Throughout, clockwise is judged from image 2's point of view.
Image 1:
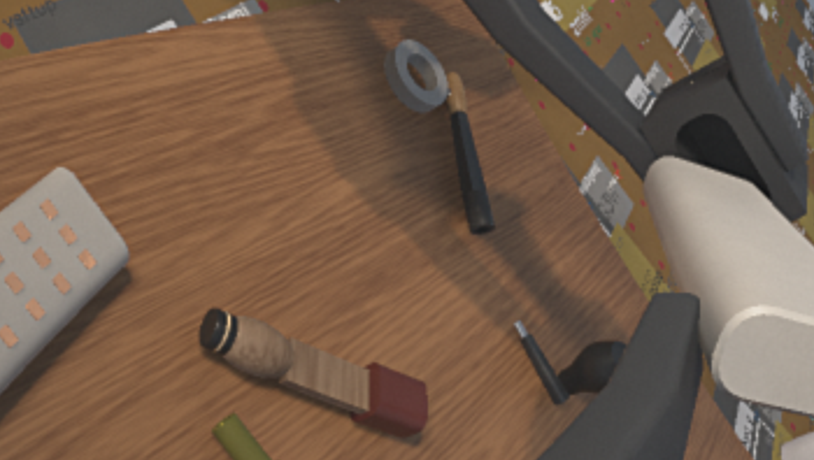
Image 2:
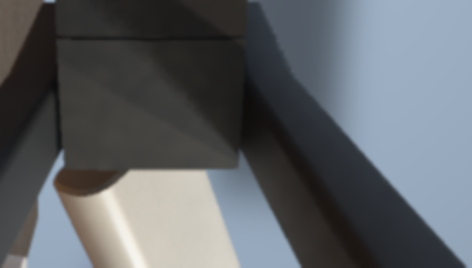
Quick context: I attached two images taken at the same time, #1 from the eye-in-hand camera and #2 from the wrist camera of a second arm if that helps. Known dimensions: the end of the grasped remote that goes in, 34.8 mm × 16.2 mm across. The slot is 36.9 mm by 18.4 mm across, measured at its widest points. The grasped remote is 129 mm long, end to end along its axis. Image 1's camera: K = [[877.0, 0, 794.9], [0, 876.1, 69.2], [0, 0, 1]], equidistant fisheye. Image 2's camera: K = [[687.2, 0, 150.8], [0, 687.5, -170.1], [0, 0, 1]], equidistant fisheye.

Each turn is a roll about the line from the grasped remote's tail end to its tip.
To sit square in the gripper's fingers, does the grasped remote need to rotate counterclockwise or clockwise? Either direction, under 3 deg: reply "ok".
clockwise
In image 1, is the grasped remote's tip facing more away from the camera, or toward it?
away
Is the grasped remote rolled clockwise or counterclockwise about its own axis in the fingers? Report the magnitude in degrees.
20 deg counterclockwise
